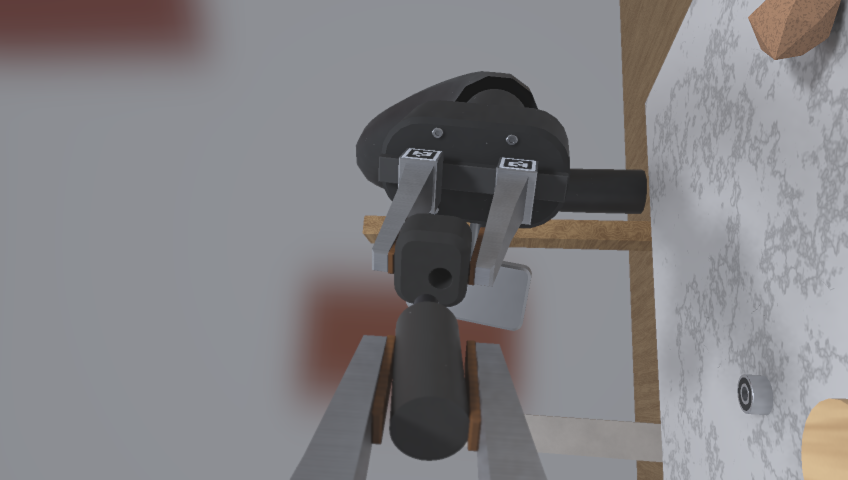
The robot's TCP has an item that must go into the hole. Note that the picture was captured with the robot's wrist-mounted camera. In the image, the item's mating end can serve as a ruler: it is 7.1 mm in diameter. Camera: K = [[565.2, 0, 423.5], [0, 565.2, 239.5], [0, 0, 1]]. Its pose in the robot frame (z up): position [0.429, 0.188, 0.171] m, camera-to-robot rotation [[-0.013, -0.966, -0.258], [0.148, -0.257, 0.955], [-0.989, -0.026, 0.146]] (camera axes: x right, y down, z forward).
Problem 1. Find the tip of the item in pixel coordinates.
(426, 304)
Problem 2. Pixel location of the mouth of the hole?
(440, 278)
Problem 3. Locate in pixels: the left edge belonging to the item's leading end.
(413, 302)
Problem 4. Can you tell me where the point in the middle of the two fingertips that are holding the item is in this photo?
(430, 350)
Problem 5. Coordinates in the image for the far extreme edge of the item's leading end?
(424, 315)
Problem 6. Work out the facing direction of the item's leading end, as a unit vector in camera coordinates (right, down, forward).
[-0.01, -0.39, 0.92]
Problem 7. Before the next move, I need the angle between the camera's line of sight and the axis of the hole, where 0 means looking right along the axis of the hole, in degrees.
29.0 deg
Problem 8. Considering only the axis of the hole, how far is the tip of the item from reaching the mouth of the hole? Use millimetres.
19.3 mm
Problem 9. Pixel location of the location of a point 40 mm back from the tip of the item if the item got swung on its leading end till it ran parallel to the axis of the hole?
(402, 402)
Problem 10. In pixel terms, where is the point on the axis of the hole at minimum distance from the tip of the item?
(433, 311)
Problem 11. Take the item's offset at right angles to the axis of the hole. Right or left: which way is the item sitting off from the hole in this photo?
left
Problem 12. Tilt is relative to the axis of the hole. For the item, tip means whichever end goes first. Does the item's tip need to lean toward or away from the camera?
It needs to lean toward the camera.
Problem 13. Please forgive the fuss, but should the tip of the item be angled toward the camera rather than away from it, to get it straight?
Yes
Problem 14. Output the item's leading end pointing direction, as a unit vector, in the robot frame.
[0.14, 0.98, 0.15]
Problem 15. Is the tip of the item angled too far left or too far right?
Too far left
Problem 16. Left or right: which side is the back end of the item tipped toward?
Right
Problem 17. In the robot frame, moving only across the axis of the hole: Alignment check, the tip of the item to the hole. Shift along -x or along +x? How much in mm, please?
-x, 2.1 mm
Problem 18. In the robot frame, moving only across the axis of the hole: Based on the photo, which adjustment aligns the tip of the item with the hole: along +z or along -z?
-z
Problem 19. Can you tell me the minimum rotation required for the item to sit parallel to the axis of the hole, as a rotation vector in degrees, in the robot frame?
[-8, 1, -1]
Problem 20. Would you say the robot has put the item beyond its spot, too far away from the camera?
No
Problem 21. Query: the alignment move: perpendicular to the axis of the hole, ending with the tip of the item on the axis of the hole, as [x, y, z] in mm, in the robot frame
[-2.1, 0.4, -1.8]
